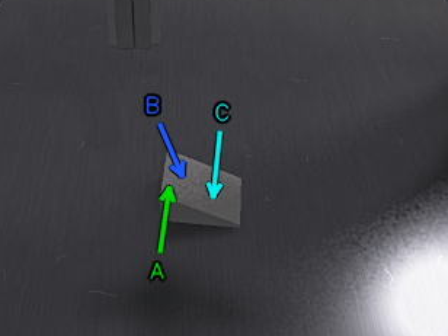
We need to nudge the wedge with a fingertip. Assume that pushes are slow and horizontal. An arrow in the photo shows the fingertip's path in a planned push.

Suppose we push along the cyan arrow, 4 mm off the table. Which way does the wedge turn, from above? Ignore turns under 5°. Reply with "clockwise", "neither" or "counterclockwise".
clockwise
